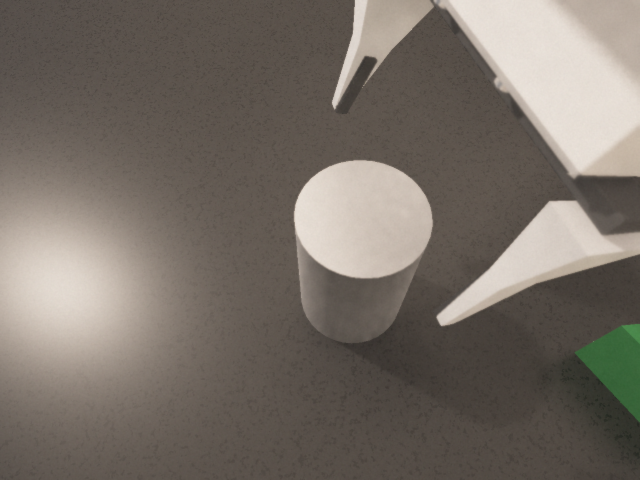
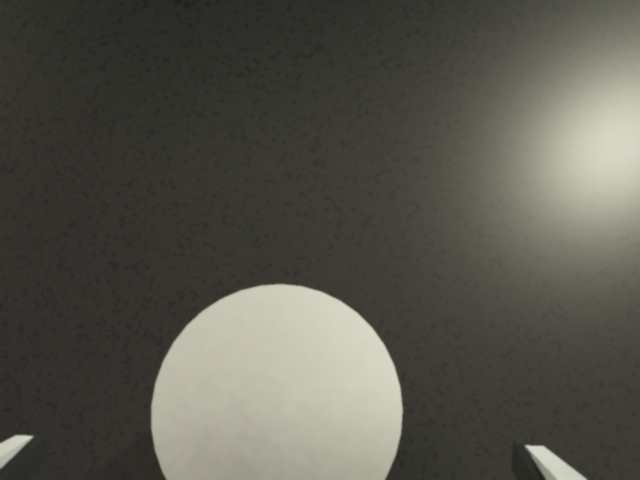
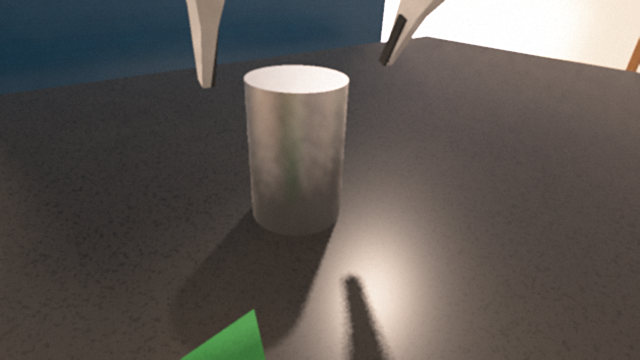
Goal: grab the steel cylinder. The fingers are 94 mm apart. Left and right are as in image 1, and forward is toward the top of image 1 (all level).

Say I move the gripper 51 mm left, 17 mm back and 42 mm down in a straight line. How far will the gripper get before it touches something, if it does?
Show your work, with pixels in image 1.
Path of the gripper's tip: (384, 200) to (260, 284)
Height above the table: 86 mm to 44 mm
Nothing is in the way.
Answer: All the way
